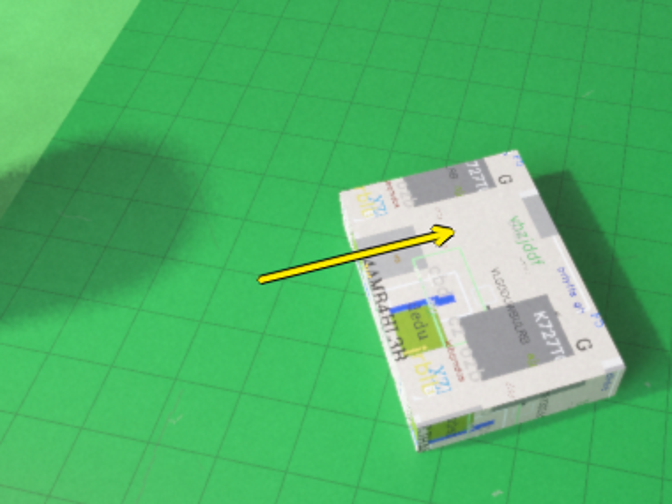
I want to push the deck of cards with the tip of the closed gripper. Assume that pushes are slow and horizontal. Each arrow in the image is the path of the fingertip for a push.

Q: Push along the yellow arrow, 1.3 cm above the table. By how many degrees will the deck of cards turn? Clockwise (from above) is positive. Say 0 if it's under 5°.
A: 31
